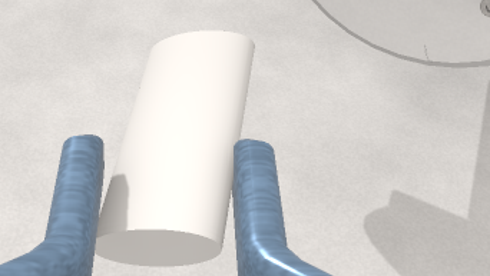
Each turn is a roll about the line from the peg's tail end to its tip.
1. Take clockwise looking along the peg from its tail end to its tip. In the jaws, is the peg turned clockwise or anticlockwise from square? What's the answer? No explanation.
Anticlockwise

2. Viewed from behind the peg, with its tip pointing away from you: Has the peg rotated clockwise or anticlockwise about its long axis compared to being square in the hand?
Anticlockwise

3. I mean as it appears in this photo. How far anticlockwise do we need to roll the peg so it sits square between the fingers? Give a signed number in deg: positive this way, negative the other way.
-20

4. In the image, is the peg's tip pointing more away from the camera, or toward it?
Away
